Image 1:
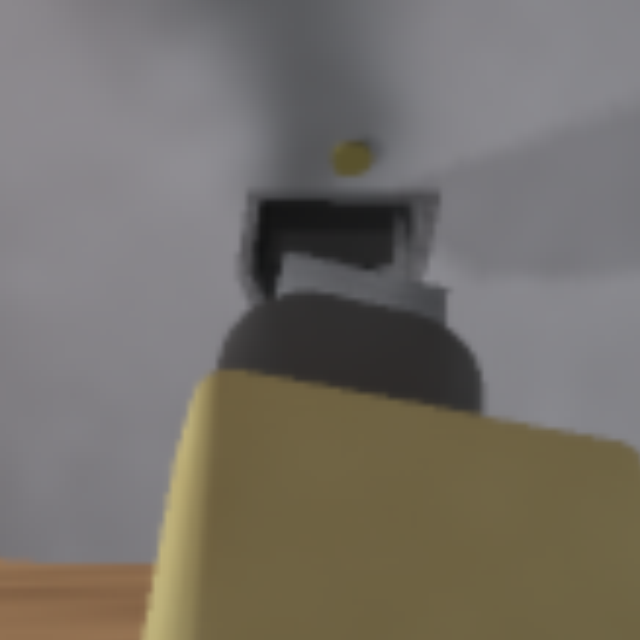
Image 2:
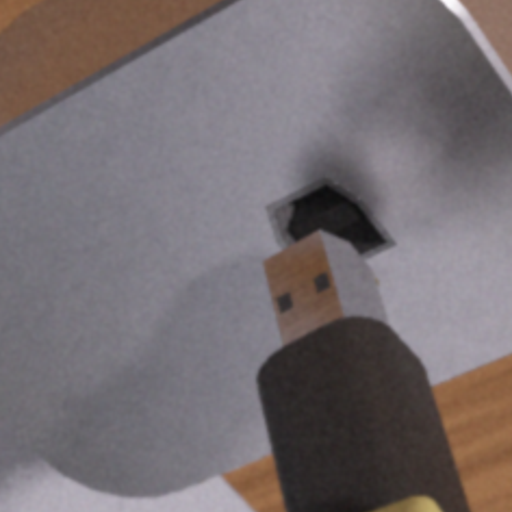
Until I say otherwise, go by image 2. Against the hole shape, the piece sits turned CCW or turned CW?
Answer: CW
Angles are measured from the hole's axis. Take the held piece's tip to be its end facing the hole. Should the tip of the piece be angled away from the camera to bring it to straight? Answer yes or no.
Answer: yes
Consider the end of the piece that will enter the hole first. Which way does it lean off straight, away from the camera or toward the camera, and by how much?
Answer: Toward the camera, 3°
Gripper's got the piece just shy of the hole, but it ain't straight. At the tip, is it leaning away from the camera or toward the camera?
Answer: Toward
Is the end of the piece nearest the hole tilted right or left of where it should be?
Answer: left
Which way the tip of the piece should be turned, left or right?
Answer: It should be turned to the right.
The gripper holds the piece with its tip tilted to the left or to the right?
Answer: The tip is tilted to the left.
